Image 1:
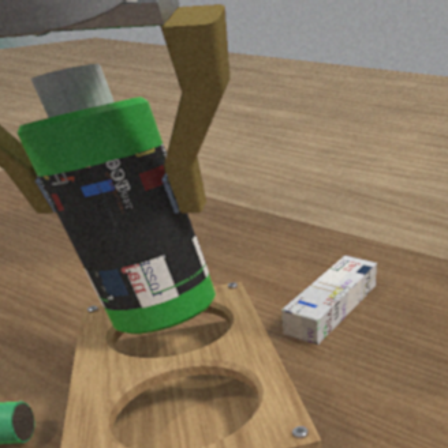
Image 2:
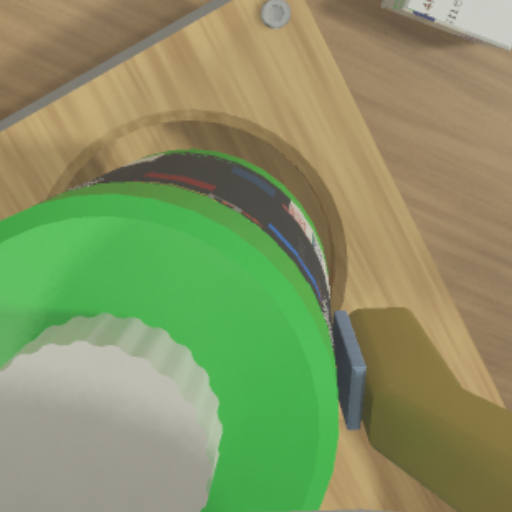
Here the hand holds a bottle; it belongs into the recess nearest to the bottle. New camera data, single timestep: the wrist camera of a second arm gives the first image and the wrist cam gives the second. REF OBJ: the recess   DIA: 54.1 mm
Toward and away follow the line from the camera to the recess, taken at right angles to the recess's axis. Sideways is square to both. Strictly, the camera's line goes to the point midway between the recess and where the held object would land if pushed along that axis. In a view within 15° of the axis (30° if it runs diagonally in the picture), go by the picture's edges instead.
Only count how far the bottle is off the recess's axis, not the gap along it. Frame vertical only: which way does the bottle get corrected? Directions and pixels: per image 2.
Toward the top
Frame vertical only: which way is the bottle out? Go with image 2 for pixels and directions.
Toward the bottom
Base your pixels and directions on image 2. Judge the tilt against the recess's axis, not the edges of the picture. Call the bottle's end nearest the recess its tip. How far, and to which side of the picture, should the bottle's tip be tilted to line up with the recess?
9° to the left
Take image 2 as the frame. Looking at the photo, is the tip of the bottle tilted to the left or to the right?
To the right.
